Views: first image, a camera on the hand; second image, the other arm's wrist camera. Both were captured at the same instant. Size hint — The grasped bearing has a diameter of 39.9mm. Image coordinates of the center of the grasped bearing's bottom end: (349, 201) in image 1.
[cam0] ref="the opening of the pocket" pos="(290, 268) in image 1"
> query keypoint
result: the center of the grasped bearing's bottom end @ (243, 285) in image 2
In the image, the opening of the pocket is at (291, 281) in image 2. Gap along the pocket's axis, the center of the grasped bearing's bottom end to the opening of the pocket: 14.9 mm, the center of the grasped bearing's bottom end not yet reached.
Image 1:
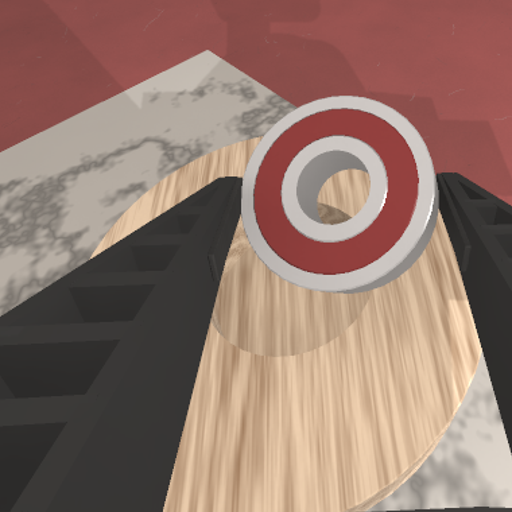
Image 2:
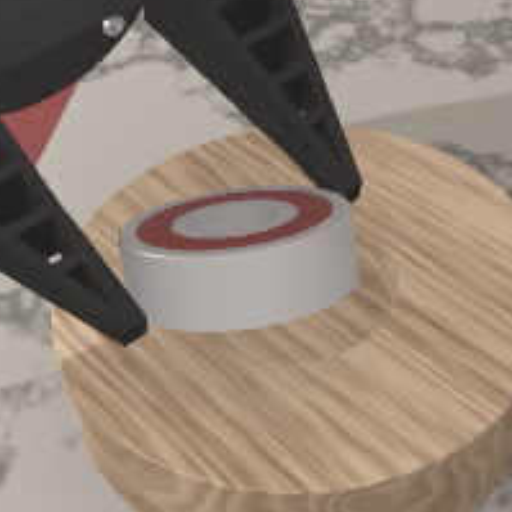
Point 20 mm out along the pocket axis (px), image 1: (274, 219)
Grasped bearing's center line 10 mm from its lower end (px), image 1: (336, 189)
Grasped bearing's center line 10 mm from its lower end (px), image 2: (236, 230)
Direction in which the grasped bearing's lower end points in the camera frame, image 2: [0.13, 0.96, 0.25]
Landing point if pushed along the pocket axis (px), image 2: (250, 343)
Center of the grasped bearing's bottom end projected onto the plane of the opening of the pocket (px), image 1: (353, 237)

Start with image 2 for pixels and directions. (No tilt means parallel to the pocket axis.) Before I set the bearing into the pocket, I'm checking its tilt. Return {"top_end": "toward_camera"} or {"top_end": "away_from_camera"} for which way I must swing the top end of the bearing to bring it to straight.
{"top_end": "toward_camera"}

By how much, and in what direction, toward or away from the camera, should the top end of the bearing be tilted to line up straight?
26° toward the camera

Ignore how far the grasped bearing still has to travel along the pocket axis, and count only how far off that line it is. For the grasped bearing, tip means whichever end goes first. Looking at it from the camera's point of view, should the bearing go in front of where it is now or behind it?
behind

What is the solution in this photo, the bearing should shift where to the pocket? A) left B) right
B

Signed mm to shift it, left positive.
-9 mm

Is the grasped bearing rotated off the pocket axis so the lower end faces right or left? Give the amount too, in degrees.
Right, 1 deg

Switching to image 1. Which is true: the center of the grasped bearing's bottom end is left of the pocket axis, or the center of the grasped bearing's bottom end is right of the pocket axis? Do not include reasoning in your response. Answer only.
Right

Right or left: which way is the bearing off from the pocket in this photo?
It's off to the right.
